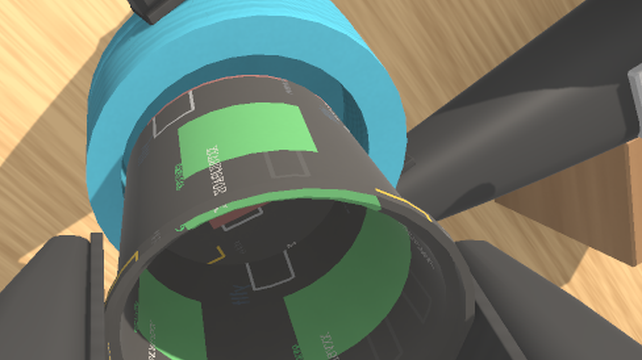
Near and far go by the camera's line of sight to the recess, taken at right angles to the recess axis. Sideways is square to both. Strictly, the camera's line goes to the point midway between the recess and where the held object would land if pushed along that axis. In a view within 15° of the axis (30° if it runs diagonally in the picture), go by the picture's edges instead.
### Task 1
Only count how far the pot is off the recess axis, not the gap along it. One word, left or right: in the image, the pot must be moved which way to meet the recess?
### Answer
right

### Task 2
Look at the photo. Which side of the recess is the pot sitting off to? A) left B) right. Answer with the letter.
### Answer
A

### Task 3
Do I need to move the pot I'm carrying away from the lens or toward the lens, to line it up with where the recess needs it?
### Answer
I need to move it away from the lens.
